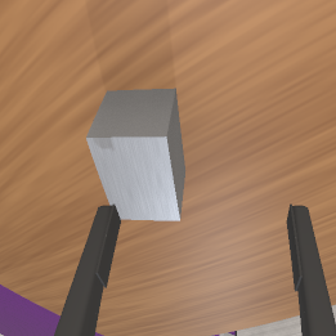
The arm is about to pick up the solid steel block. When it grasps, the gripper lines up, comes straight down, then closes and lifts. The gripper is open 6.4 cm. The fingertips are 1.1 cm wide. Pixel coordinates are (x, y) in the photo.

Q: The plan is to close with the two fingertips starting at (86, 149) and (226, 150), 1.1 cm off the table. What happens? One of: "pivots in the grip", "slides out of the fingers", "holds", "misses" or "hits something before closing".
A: holds
